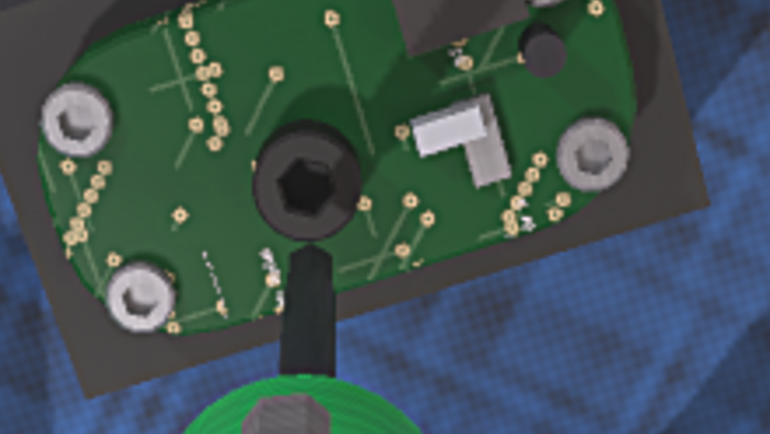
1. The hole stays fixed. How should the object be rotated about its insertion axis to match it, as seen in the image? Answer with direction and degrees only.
counterclockwise 19.6 degrees

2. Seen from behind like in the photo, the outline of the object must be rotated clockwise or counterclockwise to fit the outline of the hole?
counterclockwise

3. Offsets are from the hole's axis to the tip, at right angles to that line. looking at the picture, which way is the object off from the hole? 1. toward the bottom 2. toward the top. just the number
1
